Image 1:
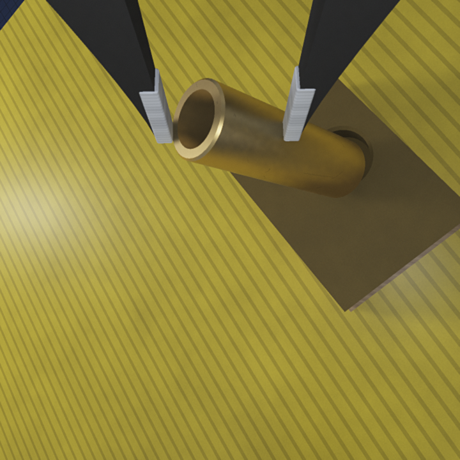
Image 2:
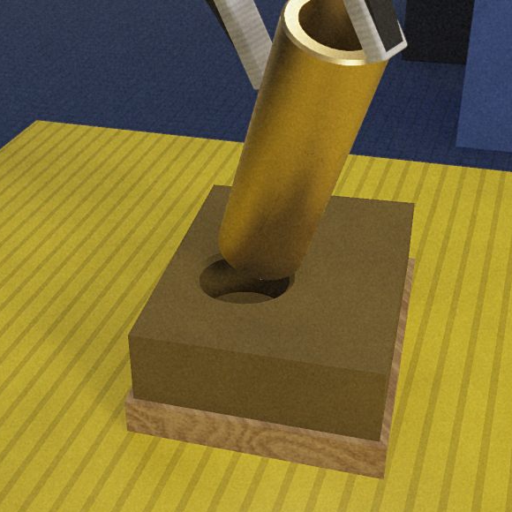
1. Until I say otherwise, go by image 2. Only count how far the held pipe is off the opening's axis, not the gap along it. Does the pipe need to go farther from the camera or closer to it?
Closer to the camera, by 6.0 mm.
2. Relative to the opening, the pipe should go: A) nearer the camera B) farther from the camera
A
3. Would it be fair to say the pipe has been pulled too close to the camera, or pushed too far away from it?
pushed
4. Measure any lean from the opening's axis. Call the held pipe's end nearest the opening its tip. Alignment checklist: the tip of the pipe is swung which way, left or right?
left
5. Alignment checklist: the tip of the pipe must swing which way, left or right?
right
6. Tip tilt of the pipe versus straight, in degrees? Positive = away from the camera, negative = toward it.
+21°
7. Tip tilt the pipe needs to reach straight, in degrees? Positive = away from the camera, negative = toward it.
-21°
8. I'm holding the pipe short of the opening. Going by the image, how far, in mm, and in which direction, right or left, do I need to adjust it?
6.8 mm, left
